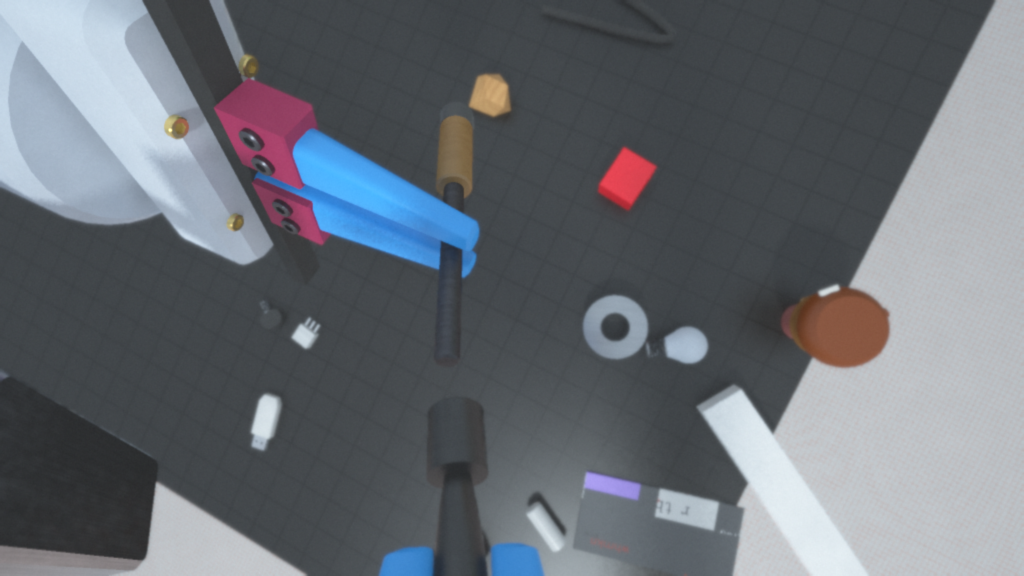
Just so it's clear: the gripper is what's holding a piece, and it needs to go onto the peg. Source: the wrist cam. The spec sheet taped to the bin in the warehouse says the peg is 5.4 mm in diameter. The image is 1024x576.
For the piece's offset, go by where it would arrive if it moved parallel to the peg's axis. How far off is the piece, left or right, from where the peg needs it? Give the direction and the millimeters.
2 mm right

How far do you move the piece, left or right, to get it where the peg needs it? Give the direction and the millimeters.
2 mm left

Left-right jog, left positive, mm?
2 mm

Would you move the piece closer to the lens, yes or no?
No

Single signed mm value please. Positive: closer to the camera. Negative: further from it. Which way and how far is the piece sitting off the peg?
4

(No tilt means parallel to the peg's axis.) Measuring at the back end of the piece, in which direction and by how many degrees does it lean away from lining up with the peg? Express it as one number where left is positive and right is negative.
-3°

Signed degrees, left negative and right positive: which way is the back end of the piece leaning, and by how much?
+3°

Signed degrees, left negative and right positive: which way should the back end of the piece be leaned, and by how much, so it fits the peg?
-3°

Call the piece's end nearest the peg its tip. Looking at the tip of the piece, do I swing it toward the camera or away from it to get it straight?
Toward

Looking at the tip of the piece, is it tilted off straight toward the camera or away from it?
Away
